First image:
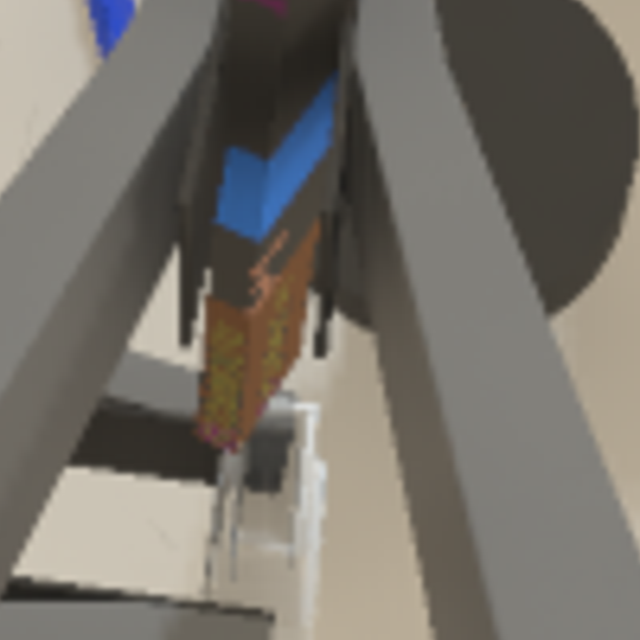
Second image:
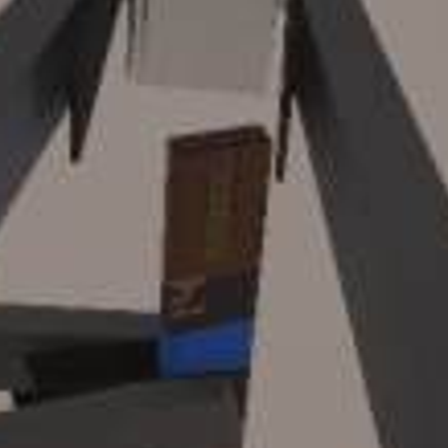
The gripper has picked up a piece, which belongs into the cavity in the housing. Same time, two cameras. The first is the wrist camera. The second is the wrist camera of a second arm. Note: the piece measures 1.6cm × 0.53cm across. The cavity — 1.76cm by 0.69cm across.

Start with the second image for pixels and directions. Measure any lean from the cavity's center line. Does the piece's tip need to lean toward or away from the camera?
It needs to lean away from the camera.
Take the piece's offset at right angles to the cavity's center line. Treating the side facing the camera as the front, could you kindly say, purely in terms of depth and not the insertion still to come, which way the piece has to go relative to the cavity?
Toward the back
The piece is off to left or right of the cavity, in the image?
Right
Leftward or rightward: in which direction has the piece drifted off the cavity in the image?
Rightward
